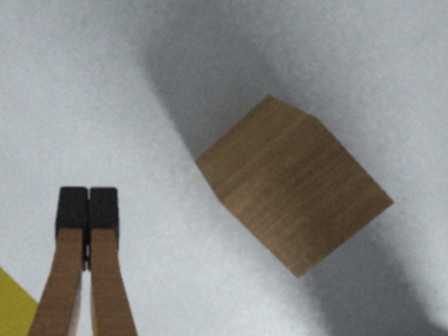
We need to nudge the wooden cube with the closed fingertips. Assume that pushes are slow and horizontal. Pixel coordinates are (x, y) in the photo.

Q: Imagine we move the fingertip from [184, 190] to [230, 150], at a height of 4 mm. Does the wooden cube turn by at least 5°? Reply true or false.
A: true
